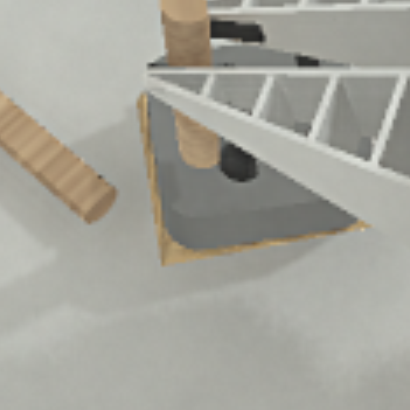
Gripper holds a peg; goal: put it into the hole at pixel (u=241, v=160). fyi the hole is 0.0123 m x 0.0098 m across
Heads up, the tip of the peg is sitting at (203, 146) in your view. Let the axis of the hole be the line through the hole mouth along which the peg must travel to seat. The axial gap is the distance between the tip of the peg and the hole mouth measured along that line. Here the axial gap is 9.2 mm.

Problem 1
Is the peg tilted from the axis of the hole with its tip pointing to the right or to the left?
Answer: Right
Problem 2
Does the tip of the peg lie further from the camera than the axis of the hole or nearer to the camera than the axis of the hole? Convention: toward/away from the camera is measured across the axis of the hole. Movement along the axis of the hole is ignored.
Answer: Nearer
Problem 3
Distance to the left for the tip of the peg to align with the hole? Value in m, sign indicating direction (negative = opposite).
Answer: -0.0097
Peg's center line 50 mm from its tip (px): (191, 31)
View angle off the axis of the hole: 28.8°
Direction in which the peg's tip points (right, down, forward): [0.02, 0.53, 0.85]
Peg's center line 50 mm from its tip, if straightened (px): (203, 29)
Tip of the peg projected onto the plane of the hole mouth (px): (203, 164)
